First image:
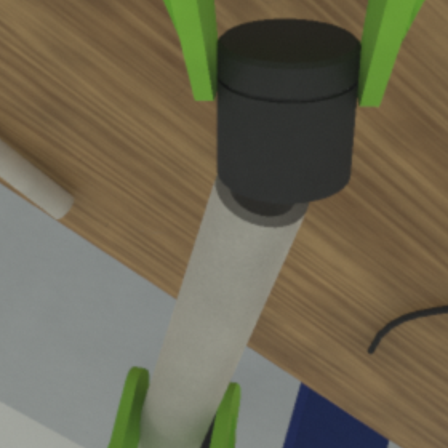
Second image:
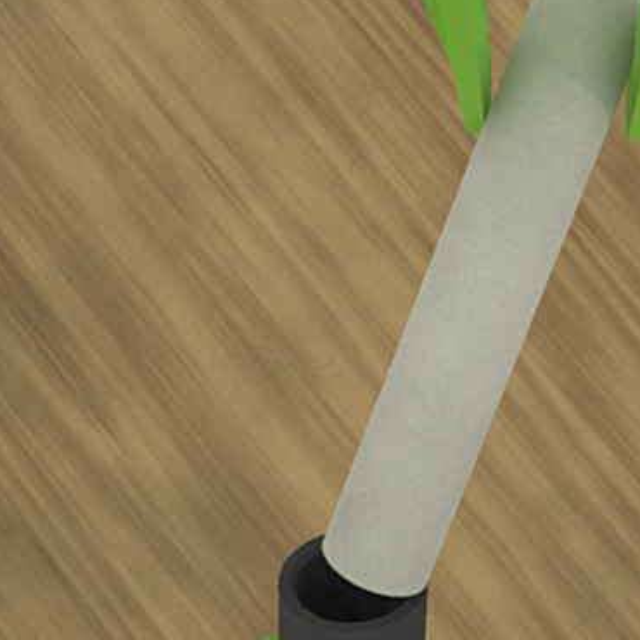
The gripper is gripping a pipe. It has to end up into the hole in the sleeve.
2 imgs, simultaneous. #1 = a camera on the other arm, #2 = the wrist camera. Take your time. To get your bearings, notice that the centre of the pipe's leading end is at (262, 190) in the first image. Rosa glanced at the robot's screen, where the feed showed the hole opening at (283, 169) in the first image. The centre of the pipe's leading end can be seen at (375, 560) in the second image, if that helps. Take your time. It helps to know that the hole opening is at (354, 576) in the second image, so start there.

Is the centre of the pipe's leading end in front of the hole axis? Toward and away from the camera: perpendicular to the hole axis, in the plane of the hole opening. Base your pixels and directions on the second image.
Yes

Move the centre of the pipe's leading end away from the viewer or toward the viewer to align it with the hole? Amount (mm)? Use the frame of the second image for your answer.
2 mm away
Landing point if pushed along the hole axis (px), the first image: (262, 170)
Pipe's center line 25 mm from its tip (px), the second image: (428, 424)
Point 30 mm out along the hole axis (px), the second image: (357, 418)
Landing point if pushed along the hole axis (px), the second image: (374, 583)

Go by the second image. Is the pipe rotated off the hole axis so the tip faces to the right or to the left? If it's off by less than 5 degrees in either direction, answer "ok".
Left
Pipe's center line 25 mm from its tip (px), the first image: (232, 269)

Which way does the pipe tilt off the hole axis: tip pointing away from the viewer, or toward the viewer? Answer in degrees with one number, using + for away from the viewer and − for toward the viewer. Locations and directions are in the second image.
-8.7

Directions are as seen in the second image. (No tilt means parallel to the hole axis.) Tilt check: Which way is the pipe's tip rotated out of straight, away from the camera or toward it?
The tip is rotated 8.7° toward the camera.
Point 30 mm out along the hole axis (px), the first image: (278, 297)
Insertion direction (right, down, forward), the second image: [-0.05, 0.96, 0.27]

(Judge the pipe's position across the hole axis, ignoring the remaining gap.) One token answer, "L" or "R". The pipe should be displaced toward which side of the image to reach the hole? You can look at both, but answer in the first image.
R

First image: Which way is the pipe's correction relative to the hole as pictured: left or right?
Right
